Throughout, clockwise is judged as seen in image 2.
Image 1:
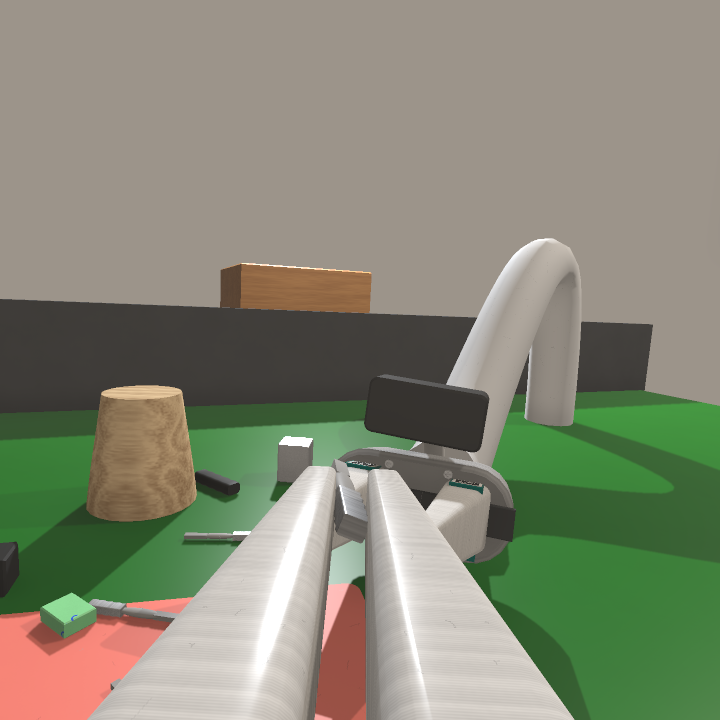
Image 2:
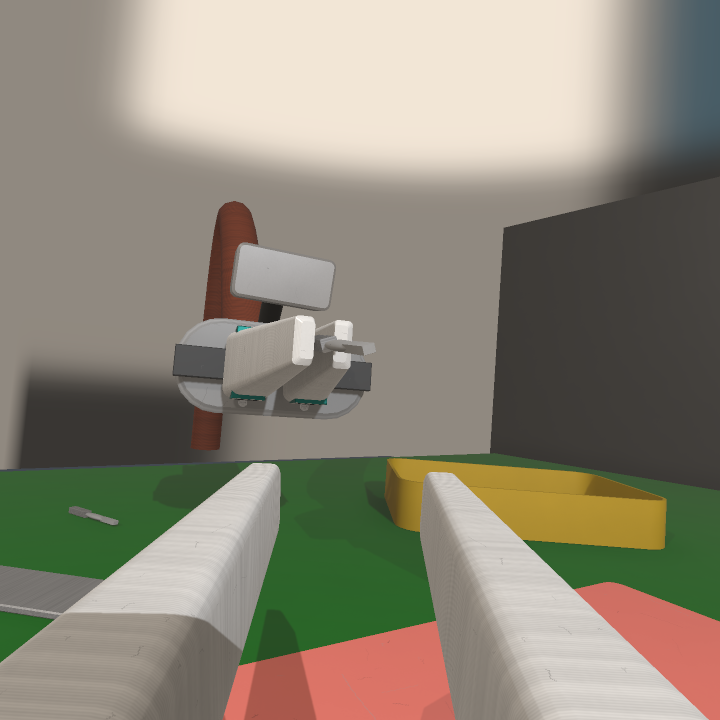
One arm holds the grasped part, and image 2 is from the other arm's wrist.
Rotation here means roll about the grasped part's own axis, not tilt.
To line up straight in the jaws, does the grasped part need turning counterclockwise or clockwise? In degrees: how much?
clockwise, 20.2°
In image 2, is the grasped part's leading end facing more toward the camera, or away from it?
toward
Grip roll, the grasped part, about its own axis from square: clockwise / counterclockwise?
counterclockwise
